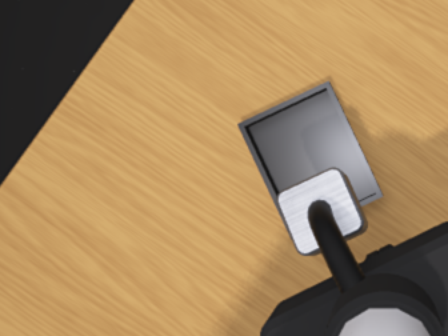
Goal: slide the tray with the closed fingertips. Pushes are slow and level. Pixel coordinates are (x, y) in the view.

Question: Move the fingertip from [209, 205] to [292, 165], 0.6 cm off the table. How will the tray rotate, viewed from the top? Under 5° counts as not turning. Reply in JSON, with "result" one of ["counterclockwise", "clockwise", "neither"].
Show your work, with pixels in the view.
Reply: In the view, it goes mostly right.
The center of mass is at [311, 159].
The push's line passes through the center of mass.
Pushing right, through the center of mass, slides it with almost no turn.
Answer: {"result": "neither"}
